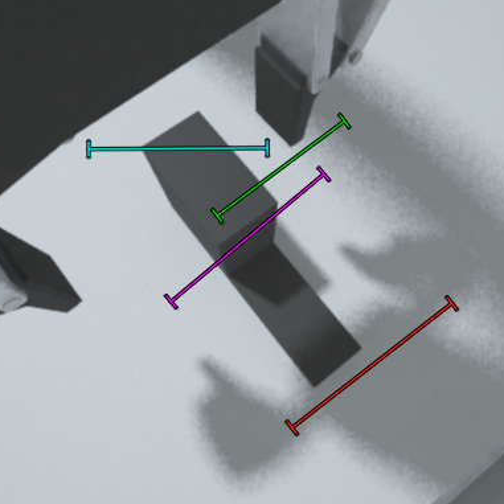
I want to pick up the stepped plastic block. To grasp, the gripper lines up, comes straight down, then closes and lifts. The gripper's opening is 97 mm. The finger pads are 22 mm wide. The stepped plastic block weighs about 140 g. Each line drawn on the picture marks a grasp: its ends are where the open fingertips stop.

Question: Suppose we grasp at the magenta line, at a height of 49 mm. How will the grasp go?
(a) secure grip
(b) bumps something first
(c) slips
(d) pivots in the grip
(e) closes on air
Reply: a
